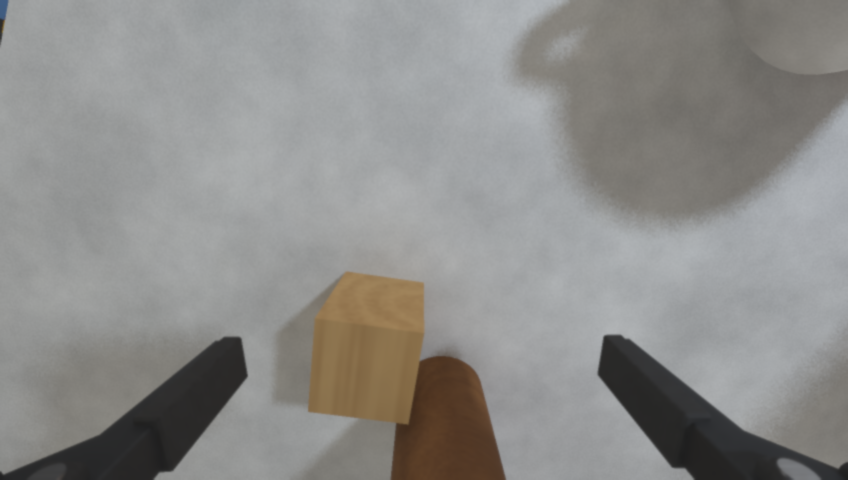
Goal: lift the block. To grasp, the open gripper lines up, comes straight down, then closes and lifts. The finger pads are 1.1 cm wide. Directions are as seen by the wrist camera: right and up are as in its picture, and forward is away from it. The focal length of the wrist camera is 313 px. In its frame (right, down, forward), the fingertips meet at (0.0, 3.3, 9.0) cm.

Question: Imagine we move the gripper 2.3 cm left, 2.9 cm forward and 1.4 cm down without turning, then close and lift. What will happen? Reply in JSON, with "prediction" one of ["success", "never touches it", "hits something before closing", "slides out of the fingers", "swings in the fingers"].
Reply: {"prediction": "success"}

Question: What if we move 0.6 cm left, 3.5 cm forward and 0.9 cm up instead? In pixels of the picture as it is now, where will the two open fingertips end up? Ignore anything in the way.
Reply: (281, 300) and (536, 299)

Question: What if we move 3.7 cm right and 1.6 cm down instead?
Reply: (373, 410) and (726, 408)
